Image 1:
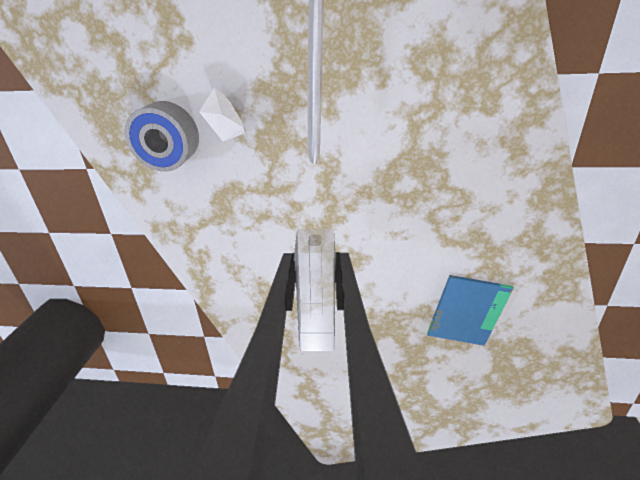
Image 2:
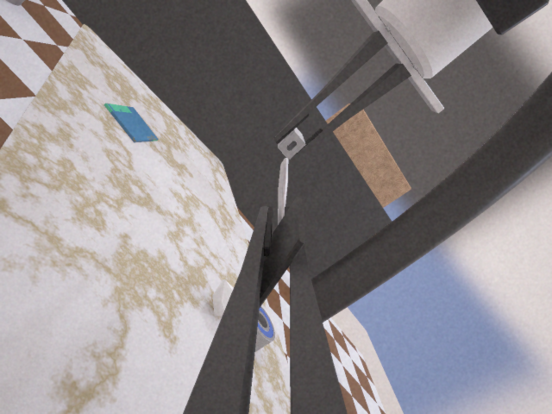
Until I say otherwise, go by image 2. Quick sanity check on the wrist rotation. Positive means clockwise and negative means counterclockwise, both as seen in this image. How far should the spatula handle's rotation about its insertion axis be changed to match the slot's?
16.6°
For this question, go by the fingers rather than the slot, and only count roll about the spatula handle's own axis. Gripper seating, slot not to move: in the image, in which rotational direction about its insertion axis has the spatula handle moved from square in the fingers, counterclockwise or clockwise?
Clockwise
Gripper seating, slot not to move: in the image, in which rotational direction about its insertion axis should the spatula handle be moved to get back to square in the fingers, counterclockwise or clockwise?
Counterclockwise
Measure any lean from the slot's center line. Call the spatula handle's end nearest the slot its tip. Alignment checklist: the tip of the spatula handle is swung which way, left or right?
right
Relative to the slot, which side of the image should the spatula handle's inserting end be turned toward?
Left
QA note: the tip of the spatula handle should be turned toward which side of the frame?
Left
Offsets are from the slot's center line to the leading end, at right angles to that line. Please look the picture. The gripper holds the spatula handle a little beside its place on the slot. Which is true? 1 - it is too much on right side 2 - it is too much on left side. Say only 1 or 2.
2
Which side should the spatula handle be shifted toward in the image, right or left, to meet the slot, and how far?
Right, 6.3 mm
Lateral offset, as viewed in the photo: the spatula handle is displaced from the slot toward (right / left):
Left
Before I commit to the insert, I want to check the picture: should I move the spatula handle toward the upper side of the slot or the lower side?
Move it toward the upper side in the picture.
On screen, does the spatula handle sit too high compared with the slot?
No
